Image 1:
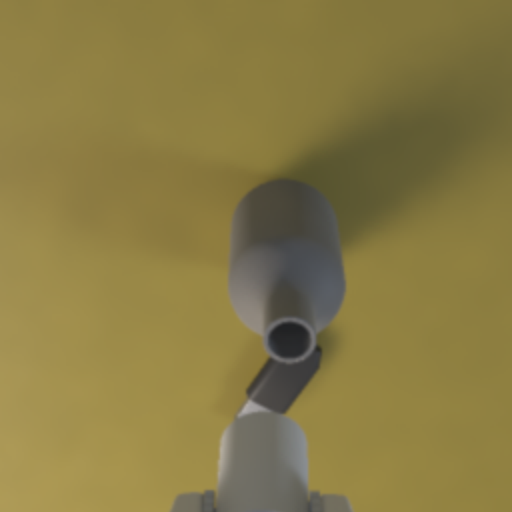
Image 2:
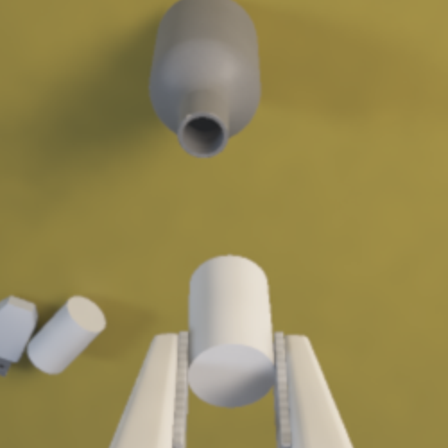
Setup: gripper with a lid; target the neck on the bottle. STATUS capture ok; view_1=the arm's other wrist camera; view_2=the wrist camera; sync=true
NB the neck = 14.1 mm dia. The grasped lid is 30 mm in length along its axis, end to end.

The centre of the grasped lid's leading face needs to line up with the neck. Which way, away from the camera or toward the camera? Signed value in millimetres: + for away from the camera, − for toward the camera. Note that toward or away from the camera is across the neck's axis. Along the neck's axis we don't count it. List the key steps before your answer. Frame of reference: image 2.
Image 2: leading end at (228, 286), neck at (203, 135)
Image 1: leading end at (264, 445), neck at (289, 340)
Let g be the gap along the axis, d the offset away from image 2's camera, and s the offset to the right in image 2
s ≈ 7.2 mm
In image 2 it looks 33.8 mm out along the axis: 0.46 g + 0.89 d - 0.03 s = 33.8
In image 1 it looks 21.4 mm out along the axis: 0.53 g - 0.85 d - 0.08 s = 21.4
Solving: g = 56.2 mm, d = 9.2 mm
Final answer: -9.2
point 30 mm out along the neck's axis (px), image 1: (292, 407)
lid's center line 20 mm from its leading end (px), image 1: (262, 509)
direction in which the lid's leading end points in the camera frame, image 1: [-0.02, -0.64, 0.77]
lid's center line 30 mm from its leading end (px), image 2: (231, 375)
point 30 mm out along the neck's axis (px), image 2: (200, 193)
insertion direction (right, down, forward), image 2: [-0.04, -0.64, 0.76]
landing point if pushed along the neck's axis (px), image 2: (228, 165)
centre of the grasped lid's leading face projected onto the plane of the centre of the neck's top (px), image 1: (262, 309)
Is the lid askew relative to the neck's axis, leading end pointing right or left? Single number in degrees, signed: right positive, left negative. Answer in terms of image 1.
1
